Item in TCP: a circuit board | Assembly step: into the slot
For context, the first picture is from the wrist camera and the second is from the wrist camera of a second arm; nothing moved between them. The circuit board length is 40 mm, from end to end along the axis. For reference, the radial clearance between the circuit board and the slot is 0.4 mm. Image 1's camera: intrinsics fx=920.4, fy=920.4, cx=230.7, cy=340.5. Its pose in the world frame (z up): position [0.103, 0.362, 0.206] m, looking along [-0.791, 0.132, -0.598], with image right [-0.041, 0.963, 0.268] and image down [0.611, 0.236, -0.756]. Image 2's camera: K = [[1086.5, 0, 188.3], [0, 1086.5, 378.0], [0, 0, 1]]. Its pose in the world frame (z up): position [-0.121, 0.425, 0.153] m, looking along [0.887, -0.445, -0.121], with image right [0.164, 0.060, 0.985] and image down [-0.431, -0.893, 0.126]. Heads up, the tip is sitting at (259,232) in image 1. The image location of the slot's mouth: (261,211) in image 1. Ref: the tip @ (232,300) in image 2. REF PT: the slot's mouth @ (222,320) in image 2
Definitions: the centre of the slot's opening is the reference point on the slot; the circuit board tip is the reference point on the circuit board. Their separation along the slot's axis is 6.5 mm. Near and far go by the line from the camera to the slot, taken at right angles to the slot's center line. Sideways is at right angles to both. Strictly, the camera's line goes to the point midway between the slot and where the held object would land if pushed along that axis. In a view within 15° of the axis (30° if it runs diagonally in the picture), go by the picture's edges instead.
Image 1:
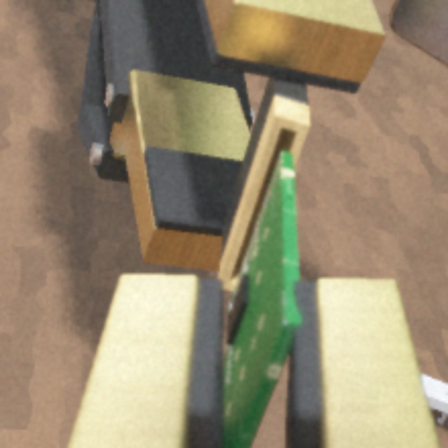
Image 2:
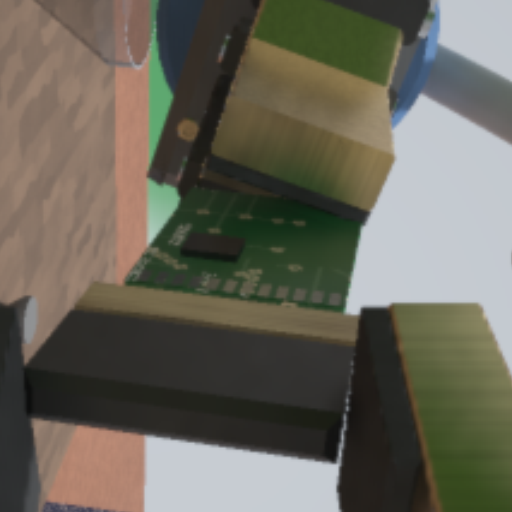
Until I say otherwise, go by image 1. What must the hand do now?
It's lined up and straight, so slide it straight in.
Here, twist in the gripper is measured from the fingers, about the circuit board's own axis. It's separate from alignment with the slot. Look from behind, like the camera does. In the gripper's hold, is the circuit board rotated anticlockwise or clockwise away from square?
It's rotated clockwise by 16 degrees.
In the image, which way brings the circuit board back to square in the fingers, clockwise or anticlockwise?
anticlockwise
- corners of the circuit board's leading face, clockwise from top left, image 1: (281,149), (293,153), (239,306), (228,304)
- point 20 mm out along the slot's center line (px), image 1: (259,284)
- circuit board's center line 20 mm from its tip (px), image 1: (257,312)
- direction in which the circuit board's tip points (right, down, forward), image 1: [0.04, -0.58, 0.81]
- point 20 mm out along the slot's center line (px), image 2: (250,259)
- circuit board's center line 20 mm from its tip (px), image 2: (257,244)
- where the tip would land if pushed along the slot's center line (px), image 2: (222,321)
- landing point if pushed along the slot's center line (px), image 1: (259,211)
